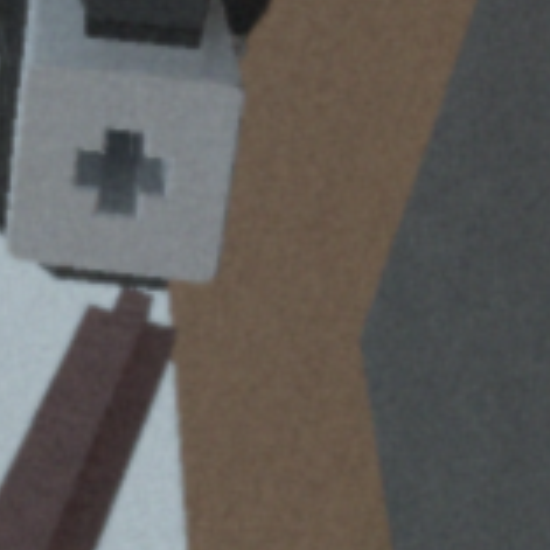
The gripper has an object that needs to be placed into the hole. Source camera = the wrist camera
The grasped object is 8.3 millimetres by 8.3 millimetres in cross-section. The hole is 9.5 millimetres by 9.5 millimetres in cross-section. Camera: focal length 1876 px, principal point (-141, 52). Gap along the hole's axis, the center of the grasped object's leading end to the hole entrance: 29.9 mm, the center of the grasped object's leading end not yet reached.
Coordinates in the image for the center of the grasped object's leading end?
(130, 329)
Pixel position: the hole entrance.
(122, 173)
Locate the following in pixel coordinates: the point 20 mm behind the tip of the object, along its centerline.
(78, 448)
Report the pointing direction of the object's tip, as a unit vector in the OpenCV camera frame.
[0.34, -0.36, 0.87]
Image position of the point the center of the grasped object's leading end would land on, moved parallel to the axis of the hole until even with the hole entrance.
(123, 203)
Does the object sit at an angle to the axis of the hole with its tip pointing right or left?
right
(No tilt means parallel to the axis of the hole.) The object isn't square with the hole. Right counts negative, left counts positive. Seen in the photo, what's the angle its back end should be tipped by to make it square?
-14°
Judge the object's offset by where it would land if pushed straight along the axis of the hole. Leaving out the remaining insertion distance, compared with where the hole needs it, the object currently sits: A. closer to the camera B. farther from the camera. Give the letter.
B
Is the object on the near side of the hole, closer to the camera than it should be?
No
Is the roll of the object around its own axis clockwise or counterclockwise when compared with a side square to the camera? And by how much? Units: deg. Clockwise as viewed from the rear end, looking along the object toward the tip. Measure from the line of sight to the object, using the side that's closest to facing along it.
10° counterclockwise
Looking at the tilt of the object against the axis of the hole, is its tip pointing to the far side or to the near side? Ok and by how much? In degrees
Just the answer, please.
3° to the near side
